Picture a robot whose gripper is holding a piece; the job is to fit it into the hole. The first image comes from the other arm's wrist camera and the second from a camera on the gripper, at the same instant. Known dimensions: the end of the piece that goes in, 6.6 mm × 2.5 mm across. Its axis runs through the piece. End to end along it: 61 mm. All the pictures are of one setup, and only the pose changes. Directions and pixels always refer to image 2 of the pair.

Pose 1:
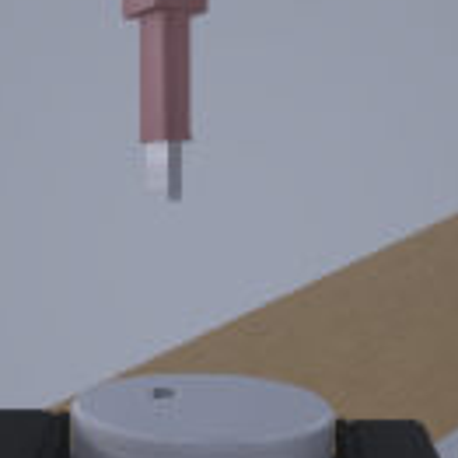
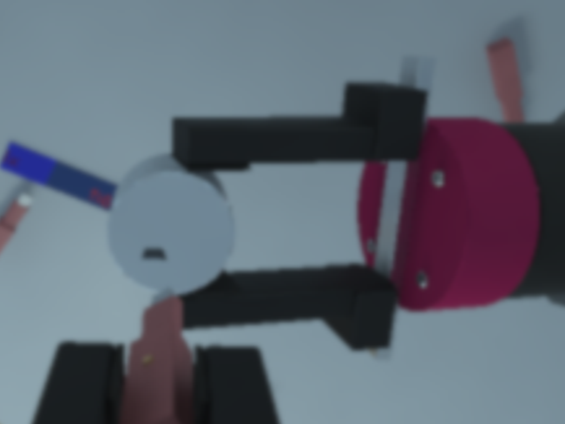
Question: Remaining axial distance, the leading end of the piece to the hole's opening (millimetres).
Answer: 30 mm

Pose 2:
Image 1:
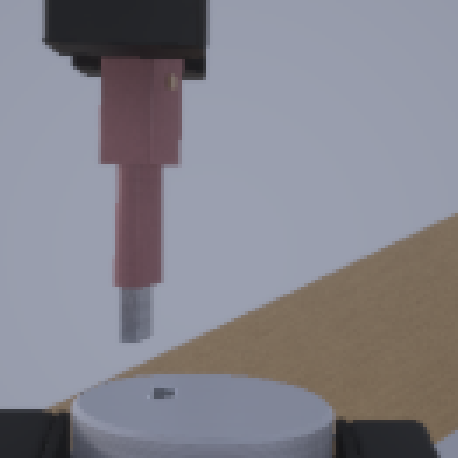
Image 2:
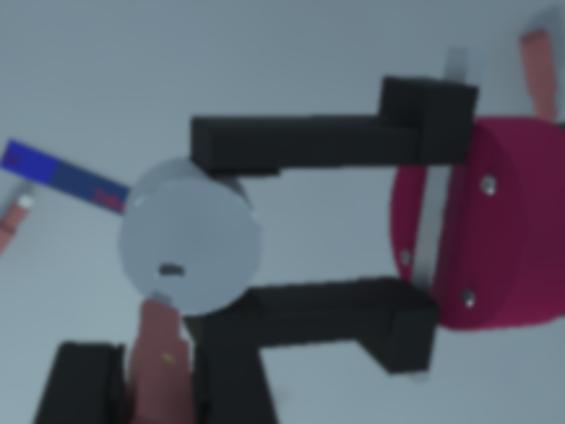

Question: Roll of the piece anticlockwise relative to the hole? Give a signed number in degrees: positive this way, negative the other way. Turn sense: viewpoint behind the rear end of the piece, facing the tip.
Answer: -22

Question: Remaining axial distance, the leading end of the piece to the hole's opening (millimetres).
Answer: 8 mm
